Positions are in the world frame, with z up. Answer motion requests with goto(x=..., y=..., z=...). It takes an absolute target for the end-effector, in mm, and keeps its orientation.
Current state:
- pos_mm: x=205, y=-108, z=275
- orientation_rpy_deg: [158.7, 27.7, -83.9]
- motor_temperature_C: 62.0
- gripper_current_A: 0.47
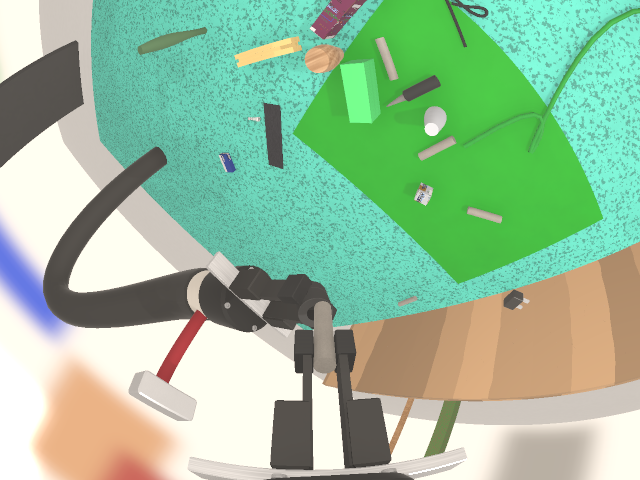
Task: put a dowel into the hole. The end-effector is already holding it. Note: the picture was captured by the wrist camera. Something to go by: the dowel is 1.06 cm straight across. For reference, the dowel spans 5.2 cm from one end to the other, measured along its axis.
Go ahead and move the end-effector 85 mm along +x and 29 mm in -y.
goto(x=290, y=-137, z=275)
